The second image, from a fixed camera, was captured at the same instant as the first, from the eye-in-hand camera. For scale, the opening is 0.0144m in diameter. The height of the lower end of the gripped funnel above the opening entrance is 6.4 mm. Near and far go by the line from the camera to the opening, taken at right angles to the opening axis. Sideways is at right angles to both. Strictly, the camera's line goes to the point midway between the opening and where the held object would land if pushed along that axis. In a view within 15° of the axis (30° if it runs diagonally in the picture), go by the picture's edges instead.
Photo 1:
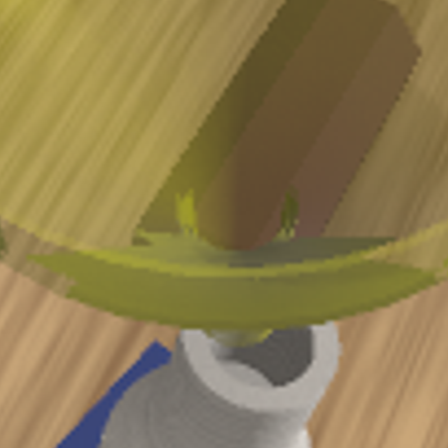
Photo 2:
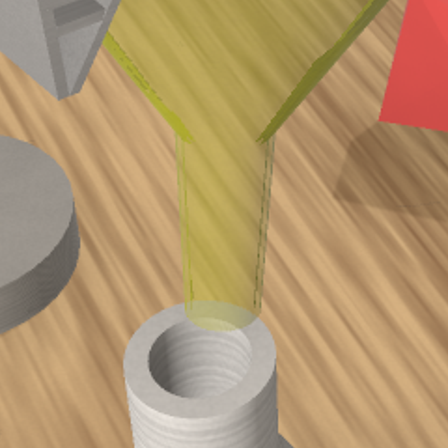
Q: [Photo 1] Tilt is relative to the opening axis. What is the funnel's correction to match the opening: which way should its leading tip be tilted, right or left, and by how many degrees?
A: Left, 8 degrees

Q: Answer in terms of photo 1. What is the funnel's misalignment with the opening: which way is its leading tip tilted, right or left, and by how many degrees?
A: Right, 8 degrees

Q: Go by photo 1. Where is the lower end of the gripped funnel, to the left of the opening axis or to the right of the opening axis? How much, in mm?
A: left, 4.5 mm

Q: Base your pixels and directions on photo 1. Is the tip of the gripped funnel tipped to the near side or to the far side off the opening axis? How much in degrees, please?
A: far side, 11°
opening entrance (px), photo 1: (262, 339)
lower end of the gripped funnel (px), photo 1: (237, 309)
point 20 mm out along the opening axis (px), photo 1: (298, 261)
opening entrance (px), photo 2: (200, 357)
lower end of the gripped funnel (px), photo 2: (223, 308)
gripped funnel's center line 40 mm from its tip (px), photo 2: (226, 50)
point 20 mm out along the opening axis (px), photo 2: (192, 260)
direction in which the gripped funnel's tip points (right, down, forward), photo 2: [-0.10, 0.88, 0.47]
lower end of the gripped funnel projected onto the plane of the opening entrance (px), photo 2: (225, 338)
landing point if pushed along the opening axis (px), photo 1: (227, 333)
